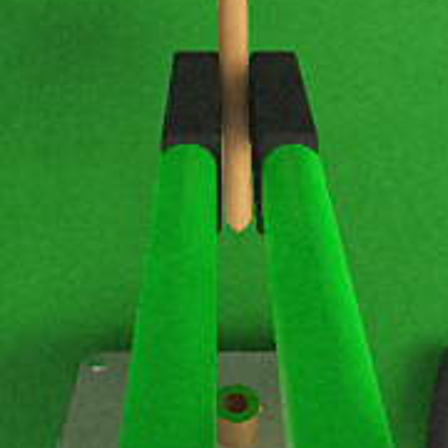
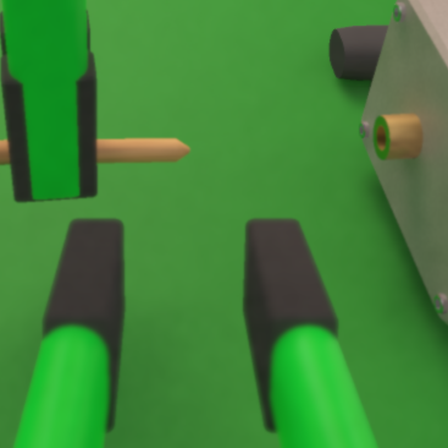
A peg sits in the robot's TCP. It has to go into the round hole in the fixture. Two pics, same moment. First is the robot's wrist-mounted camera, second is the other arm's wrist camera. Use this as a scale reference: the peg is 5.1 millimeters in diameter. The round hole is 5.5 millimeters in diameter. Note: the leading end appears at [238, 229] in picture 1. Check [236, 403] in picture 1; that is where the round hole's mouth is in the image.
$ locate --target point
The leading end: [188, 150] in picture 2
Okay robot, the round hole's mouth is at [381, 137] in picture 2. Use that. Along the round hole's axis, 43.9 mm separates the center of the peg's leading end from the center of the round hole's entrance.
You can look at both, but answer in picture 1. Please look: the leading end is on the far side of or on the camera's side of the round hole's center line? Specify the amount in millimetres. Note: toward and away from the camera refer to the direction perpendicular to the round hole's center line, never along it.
0.0 mm
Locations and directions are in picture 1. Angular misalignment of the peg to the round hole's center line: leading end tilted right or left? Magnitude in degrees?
Right, 2°
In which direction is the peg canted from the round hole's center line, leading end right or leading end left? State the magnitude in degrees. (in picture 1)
Right, 2°
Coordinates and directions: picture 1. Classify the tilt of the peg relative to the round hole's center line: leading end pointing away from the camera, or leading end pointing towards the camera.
Away
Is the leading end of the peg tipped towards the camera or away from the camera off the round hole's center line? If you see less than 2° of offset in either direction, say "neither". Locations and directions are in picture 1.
Away
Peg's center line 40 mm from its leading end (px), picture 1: [233, 49]
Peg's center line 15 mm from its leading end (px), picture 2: [121, 151]
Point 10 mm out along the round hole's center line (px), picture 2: [338, 140]
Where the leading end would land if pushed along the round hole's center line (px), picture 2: [381, 137]
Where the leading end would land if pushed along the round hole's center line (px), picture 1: [236, 402]
